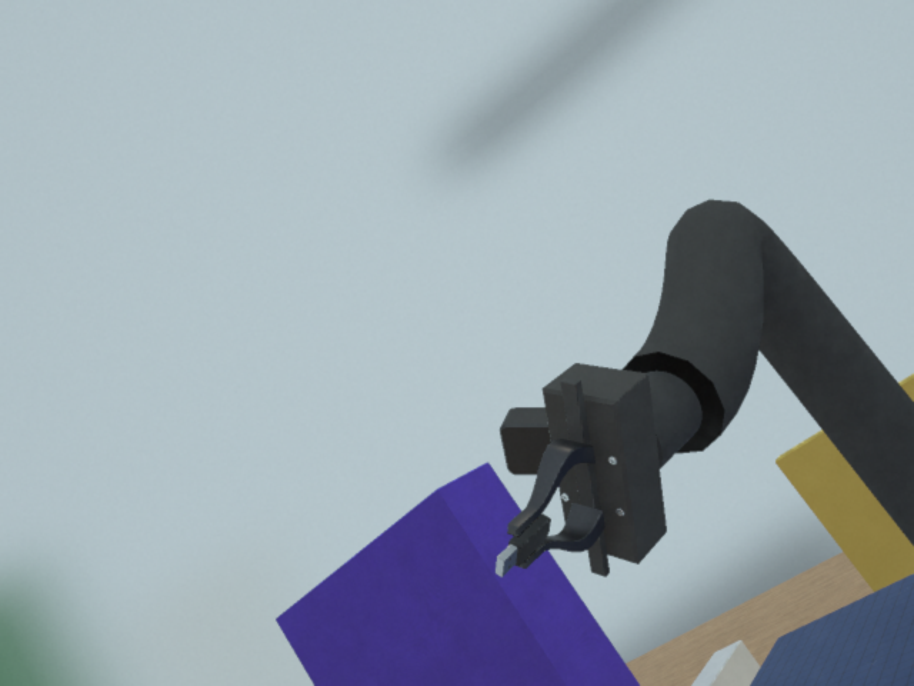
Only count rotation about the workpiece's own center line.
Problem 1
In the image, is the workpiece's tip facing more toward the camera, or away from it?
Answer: toward
